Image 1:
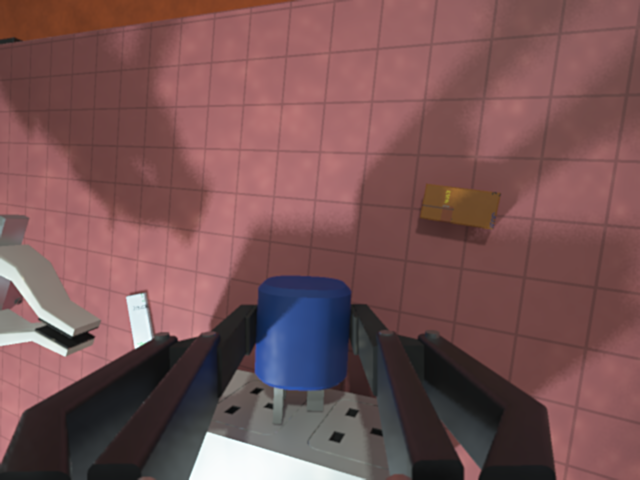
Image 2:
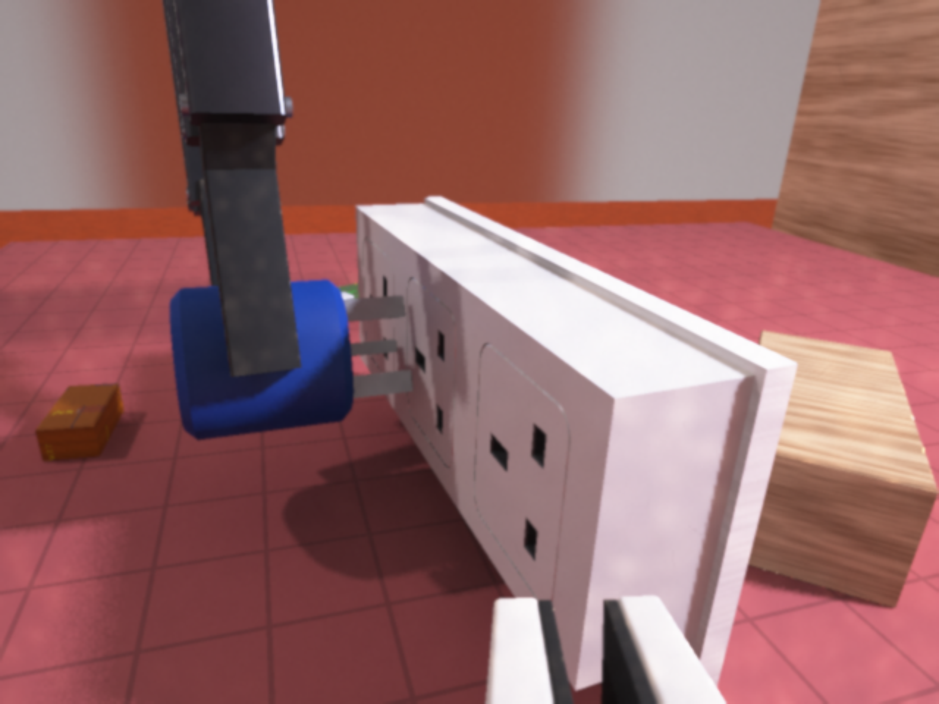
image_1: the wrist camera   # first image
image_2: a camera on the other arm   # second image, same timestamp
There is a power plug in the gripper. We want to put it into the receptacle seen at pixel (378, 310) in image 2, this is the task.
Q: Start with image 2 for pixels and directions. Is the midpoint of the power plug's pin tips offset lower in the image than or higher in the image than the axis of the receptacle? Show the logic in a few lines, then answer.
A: Leading end at (399, 344), receptacle at (378, 310)
Gap along the axis ≈ 2.0 mm
Pushed straight in, it lands at (406, 344)
Its miss has a component of 36.3 px toward the bottom of the picture
Scale that way ≈ 3.01 px/mm
Offset = 36.3 / 3.01 = 12.1 mm
Answer: lower

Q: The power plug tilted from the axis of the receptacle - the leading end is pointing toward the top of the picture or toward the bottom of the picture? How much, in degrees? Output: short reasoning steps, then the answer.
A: Leading end at (399, 344)
50 mm back along its center line: (228, 361)
If it were straight, that would be at (229, 363)
The difference has a component of 2.7 px toward the top of the picture
At about 3.53 px/mm, that's 2.7 / 3.53 = 0.8 mm
Its back end leans asin(0.8 / 50) = 1° that way, so its leading end points toward the bottom of the picture
Answer: down, 1°

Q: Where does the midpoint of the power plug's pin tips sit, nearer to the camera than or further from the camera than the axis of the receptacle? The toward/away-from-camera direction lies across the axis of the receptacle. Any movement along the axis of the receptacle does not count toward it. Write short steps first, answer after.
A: Image 2: leading end at (399, 344), receptacle at (378, 310)
Image 1: leading end at (299, 408), receptacle at (364, 428)
Let g be the gap along the axis, d the offset away from image 2's camera, and s the offset downward in image 2
s ≈ 12.0 mm
In image 2 it looks -5.5 mm out along the axis: 0.97 g + 0.24 d - 0.01 s = -5.5
In image 1 it looks -32.0 mm across the axis (right is positive): 0.99 d - 0.1 s = -32.0
Solving: g = 2.2 mm, d = -31.1 mm
Answer: nearer

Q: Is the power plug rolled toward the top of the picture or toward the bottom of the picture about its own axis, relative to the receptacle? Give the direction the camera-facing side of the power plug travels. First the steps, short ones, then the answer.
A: Across its leading end, its midline runs from (395, 299) to (404, 390)
Matched to the receptacle, that would run from (399, 301) to (399, 386)
So it's rolled about 23° toward the top of the picture
Answer: up
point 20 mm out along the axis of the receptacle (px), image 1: (365, 385)
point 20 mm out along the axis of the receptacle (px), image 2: (321, 315)
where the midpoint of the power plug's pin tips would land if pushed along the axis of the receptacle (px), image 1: (299, 412)

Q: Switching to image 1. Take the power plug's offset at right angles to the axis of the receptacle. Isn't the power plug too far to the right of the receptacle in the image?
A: No

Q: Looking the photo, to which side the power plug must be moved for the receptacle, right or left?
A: Right
